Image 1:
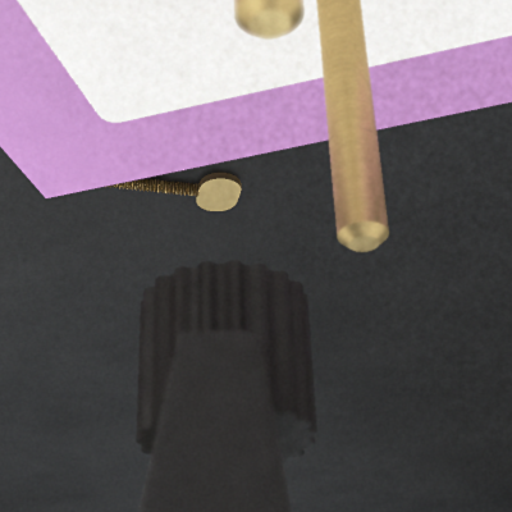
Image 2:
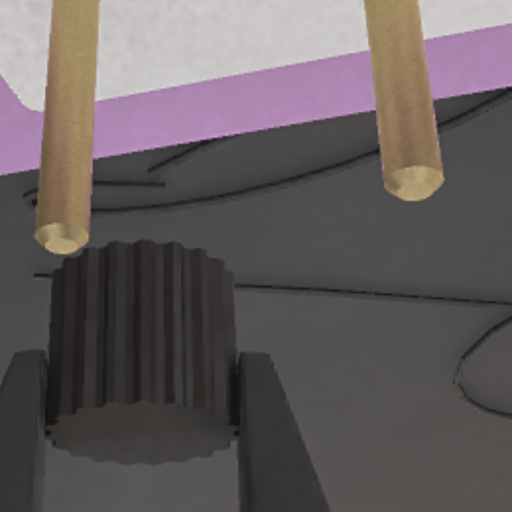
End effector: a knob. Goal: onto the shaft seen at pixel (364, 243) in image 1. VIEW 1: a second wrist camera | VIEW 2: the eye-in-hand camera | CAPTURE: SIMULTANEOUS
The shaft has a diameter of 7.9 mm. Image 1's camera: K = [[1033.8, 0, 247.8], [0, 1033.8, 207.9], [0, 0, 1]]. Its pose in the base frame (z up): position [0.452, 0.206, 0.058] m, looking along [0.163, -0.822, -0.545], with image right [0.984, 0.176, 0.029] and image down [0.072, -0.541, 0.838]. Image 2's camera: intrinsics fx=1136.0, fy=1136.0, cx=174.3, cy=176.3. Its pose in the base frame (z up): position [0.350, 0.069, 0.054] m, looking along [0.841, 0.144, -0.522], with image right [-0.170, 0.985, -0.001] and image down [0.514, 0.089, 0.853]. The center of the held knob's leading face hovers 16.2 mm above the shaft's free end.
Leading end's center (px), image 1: (224, 303)
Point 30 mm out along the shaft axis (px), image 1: (383, 433)
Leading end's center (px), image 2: (142, 282)
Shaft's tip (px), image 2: (61, 246)
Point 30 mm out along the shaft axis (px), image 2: (49, 449)
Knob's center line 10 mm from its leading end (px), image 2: (142, 359)
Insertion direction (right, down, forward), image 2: [0.00, -0.85, 0.52]
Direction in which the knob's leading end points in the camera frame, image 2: [-0.01, -0.85, 0.52]
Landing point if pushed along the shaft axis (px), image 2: (144, 168)
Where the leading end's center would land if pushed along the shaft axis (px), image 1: (222, 201)

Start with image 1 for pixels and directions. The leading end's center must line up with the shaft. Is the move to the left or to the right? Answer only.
Right

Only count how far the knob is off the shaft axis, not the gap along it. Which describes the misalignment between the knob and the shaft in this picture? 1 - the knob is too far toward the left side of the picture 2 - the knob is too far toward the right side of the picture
1

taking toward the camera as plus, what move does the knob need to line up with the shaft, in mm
-14.2 mm

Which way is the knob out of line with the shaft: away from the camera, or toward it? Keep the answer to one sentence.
It is out of line toward the camera.

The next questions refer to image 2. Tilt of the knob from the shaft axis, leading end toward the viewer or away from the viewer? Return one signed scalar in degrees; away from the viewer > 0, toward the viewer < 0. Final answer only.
0.0
